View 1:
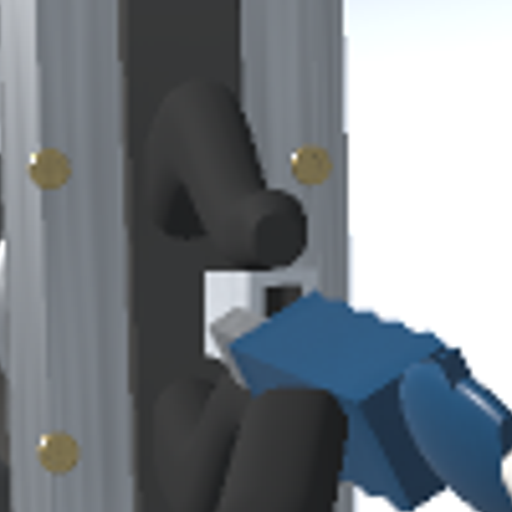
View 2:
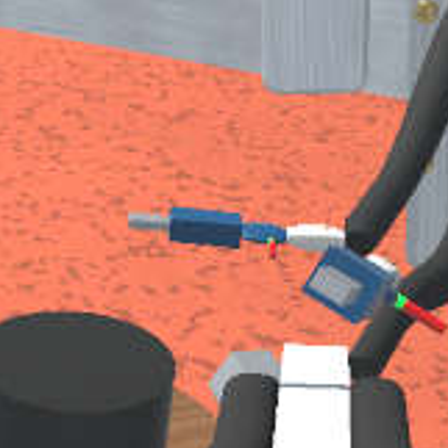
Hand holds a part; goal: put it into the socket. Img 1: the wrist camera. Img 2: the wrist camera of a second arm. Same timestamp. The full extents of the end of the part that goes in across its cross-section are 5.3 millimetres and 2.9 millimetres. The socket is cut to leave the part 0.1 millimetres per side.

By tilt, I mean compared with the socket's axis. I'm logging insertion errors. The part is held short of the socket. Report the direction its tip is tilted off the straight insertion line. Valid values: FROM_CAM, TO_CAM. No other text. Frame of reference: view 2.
TO_CAM
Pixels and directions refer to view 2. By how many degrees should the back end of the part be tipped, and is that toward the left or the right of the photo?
8°, toward the left.
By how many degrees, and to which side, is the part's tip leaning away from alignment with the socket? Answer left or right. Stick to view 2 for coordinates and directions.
8 degrees, left
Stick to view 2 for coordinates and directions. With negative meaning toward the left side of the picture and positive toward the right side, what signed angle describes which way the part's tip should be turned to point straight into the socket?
+8°
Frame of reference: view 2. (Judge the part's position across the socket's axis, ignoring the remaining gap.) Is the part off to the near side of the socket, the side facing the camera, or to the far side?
near
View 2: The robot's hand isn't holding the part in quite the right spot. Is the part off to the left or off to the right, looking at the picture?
It's off to the right.
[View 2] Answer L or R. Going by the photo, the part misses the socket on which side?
R
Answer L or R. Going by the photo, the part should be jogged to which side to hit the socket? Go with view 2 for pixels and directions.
L
